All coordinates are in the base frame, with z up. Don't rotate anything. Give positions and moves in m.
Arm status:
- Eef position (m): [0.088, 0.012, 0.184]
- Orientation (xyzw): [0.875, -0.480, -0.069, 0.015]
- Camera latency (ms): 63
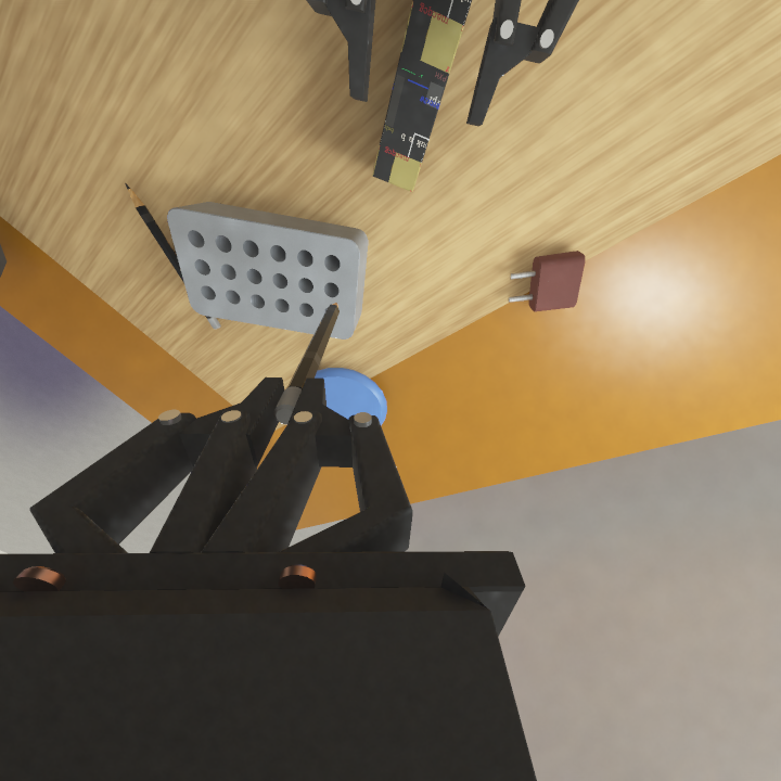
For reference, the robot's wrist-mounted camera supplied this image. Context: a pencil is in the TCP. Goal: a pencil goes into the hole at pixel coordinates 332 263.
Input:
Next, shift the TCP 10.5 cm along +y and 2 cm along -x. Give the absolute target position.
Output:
[0.068, 0.117, 0.184]
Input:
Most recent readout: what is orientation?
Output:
[0.875, -0.480, -0.069, 0.015]
